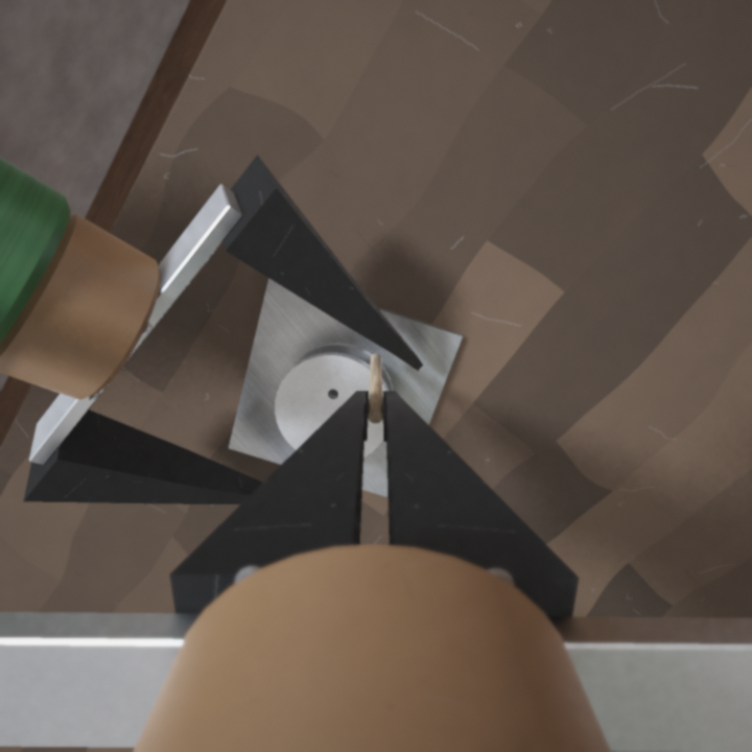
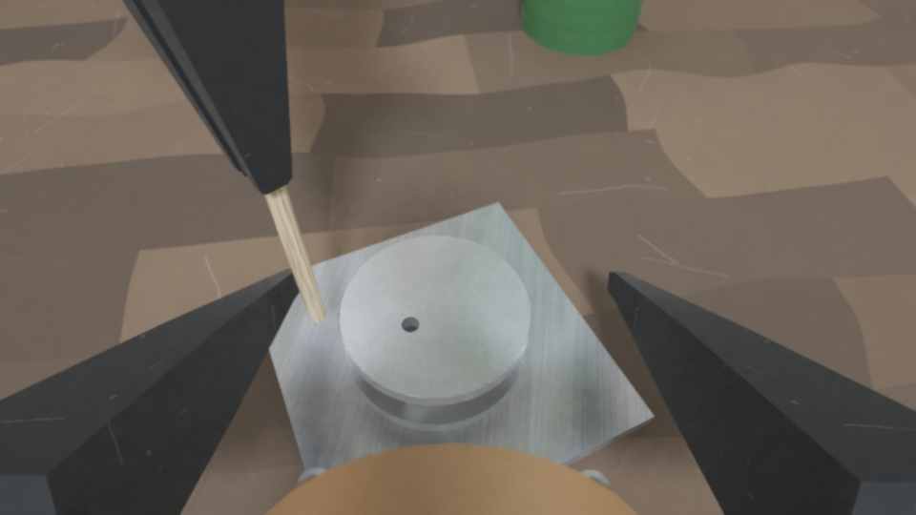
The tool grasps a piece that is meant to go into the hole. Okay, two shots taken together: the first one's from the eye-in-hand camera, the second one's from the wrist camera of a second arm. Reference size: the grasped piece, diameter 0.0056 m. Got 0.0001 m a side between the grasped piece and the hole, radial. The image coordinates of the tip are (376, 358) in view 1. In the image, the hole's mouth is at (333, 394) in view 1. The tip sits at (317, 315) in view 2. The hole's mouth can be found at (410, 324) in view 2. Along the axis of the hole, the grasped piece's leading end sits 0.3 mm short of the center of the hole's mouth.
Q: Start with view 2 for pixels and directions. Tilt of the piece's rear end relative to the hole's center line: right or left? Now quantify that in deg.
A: Left, 1°

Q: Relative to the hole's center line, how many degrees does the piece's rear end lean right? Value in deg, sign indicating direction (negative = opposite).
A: -1

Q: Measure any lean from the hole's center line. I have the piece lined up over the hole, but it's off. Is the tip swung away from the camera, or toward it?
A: Toward the camera.

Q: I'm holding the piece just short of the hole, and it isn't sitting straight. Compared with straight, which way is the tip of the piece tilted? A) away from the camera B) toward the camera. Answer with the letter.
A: B

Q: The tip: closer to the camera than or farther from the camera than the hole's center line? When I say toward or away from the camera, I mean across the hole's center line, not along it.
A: Farther
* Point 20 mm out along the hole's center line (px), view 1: (327, 408)
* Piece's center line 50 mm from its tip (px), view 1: (375, 394)
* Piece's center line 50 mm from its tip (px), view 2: (278, 201)
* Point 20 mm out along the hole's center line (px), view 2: (406, 288)
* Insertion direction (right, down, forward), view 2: [-0.01, 0.63, 0.78]
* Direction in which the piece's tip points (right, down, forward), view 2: [0.02, 0.67, 0.74]
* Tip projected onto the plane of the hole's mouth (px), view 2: (317, 315)
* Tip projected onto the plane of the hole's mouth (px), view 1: (376, 358)
